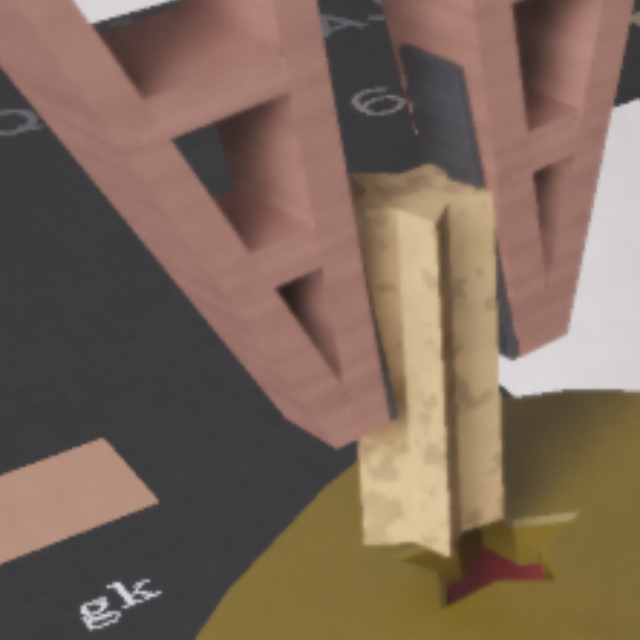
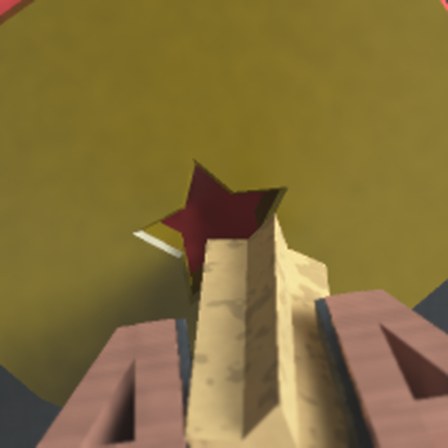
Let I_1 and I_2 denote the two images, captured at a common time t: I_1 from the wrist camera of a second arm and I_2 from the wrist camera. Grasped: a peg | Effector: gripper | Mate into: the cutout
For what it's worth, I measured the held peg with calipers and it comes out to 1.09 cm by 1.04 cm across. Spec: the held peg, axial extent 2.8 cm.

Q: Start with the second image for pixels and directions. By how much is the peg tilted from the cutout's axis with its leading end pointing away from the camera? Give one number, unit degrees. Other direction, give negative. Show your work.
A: If it were straight, the peg would be seen about 32° from end-on
It's seen about 28° from end-on
Its back end leans 32 - 28 = 4° toward the camera, so its leading end points away from the camera
Answer: 4

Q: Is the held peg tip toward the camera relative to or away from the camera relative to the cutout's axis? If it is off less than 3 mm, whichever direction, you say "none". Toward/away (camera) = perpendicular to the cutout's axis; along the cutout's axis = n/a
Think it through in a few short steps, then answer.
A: The second image: leading end at (262,269), cutout at (217,233)
The first image: leading end at (428,520), cutout at (489,550)
Let g be the gap along the axis, d the offset away from the second image's camera, and s the offset to the right in the second image
s ≈ 3.3 mm
In the second image it looks 3.8 mm out along the axis: 0.49 g + 0.87 d - 0.03 s = 3.8
In the first image it looks 3.2 mm out along the axis: 0.84 g + 0.46 d - 0.3 s = 3.2
Solving: g = 3.7 mm, d = 2.4 mm
Answer: none

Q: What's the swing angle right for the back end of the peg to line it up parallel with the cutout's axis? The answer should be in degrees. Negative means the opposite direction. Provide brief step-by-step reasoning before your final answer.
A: Leading end at (262,269)
20 mm back along its center line: (262,404)
If it were straight, that would be at (298,417)
The difference has a component of 31.9 px left
At about 13.79 px/mm, that's 31.9 / 13.79 = 2.3 mm
Its back end leans asin(2.3 / 20) = 7° that way, so its leading end points right
Answer: 7

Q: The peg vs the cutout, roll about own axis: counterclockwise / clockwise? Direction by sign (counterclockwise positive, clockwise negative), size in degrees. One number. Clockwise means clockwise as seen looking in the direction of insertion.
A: -27

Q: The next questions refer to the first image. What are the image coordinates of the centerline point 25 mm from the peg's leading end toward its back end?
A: (414,229)

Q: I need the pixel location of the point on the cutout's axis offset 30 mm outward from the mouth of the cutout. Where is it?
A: (419,210)

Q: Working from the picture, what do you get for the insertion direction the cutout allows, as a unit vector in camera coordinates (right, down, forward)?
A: [0.07, 0.84, 0.54]

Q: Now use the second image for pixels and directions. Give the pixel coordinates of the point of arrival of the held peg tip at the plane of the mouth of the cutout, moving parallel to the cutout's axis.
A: (257,248)

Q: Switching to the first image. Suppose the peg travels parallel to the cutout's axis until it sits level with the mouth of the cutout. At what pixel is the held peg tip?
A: (437,559)
